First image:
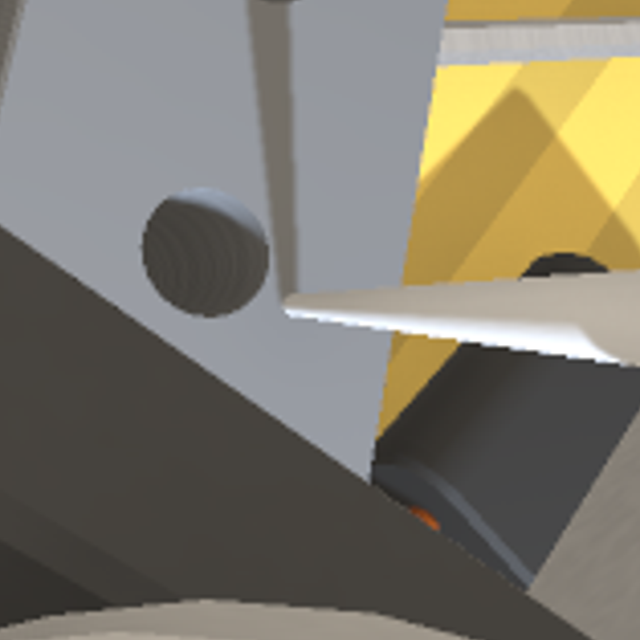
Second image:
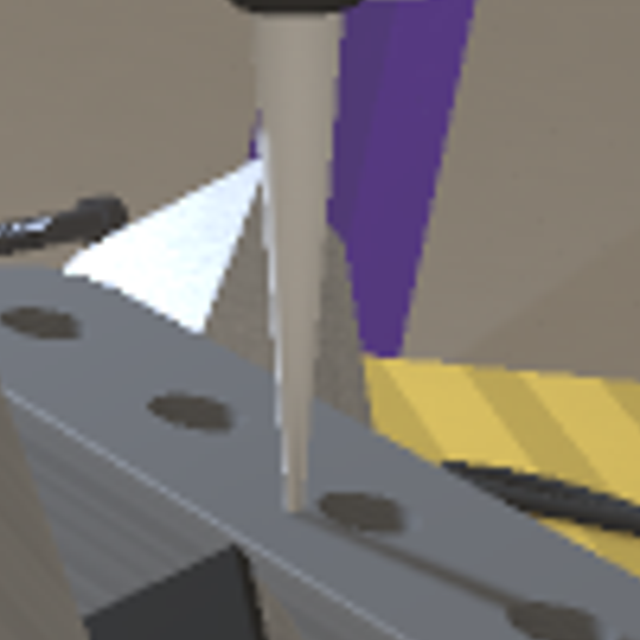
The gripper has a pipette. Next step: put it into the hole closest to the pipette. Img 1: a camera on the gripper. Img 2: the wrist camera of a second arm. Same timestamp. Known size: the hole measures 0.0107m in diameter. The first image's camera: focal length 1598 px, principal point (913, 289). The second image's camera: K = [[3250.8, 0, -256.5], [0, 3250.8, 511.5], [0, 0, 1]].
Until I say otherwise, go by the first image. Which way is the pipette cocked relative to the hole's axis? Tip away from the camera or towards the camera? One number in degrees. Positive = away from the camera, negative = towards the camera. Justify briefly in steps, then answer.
Tip at (291, 304)
30 mm back along its center line: (550, 314)
If it were straight, that would be at (503, 265)
The difference has a component of 38.6 px away from the camera
At about 11.09 px/mm, that's 38.6 / 11.09 = 3.5 mm
Its tail end leans asin(3.5 / 30) = 7° that way, so its tip points towards the camera
Answer: -7
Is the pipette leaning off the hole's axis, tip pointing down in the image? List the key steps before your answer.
Tip at (291, 304)
30 mm back along its center line: (550, 314)
If it were straight, that would be at (503, 265)
The difference has a component of 59.5 px down in the image
At about 13.51 px/mm, that's 59.5 / 13.51 = 4.4 mm
Its tail end leans asin(4.4 / 30) = 8° that way, so its tip points up in the image
Answer: No
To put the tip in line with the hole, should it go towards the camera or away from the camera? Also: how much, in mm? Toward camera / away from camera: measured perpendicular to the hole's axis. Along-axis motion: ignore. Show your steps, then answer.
The first image: tip at (291, 304), hole at (207, 252)
The second image: tip at (294, 508), hole at (367, 512)
Let g be the gap along the axis, d the offset away from the first image's camera, and s the offset downward in the first image
s ≈ 5.7 mm
In the first image it looks 5.2 mm out along the axis: 0.46 g + 0.89 d - 0.04 s = 5.2
In the second image it looks -1.1 mm out along the axis: 0.94 g - 0.34 d + 0.11 s = -1.1
Solving: g = 0.3 mm, d = 5.9 mm
Answer: Towards, 5.9 mm
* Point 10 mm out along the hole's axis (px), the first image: (269, 237)
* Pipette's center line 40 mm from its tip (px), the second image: (296, 130)
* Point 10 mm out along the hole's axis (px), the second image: (387, 422)
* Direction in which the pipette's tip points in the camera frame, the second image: [0.06, 0.91, 0.40]
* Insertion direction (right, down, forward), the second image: [-0.12, 0.92, 0.38]
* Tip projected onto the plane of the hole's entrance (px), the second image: (293, 511)
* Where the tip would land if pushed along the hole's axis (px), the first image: (289, 305)
